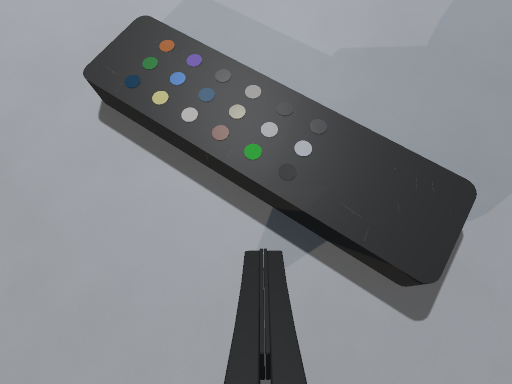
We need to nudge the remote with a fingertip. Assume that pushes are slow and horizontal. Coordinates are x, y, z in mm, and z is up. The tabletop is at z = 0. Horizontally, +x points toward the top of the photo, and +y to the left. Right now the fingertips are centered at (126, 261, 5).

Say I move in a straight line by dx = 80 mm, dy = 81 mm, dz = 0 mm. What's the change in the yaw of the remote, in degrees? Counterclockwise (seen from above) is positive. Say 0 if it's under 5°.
0

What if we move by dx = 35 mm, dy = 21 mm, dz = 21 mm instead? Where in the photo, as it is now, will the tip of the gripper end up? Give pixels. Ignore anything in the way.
(205, 157)

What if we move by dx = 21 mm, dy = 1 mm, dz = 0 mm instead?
(261, 208)
